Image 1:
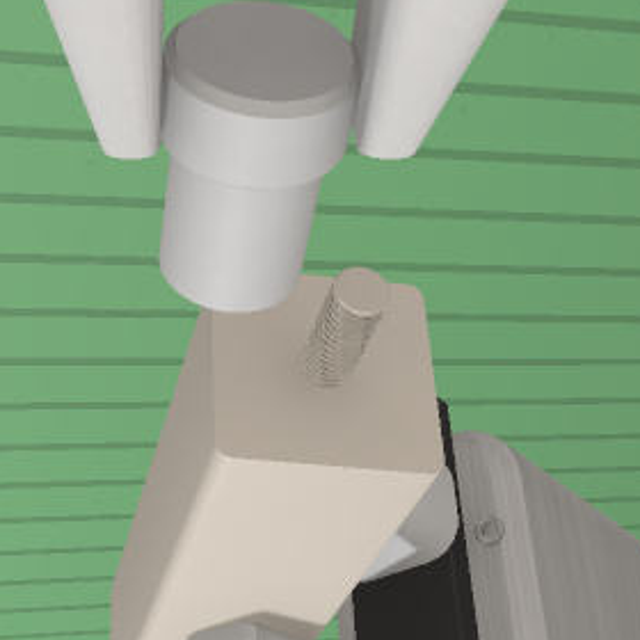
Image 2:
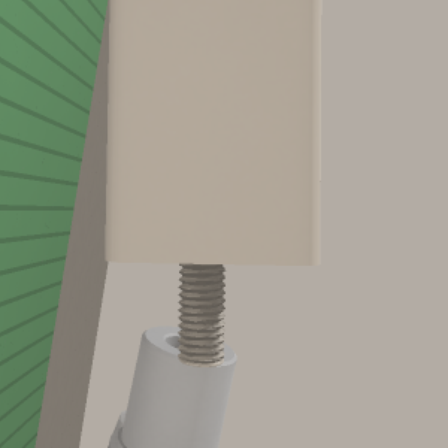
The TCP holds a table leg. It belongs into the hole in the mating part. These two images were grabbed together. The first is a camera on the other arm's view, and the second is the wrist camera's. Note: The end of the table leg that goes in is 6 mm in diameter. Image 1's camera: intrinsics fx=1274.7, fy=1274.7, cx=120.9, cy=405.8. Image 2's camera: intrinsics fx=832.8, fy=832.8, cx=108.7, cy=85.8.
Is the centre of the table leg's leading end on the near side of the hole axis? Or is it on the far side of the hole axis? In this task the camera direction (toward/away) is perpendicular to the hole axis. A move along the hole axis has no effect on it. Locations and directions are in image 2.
near side
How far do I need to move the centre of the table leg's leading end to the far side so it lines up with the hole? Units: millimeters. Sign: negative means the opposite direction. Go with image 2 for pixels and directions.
13.4
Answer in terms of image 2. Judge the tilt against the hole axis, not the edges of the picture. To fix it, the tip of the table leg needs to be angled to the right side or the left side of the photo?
It needs to be angled to the left side.
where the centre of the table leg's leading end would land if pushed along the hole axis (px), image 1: [368, 270]
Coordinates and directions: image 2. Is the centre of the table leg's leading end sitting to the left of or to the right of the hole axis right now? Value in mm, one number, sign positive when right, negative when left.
1.9
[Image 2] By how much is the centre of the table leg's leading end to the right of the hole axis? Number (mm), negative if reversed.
1.9
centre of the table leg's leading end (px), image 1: [363, 289]
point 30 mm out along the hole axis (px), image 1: [197, 462]
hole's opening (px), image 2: [189, 343]
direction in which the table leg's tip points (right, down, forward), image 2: [-0.02, 1.00, -0.04]
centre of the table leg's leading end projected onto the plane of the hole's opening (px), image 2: [197, 379]
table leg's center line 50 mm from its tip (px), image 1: [251, 513]
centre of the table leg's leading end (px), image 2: [201, 360]
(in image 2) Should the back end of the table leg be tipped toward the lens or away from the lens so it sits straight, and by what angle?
Toward the lens, 3°
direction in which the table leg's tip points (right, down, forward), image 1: [0.13, -0.51, -0.85]
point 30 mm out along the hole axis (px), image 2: [232, 137]
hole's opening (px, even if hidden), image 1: [229, 265]
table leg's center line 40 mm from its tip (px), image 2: [205, 43]
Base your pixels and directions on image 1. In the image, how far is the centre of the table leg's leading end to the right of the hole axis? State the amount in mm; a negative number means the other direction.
13.1
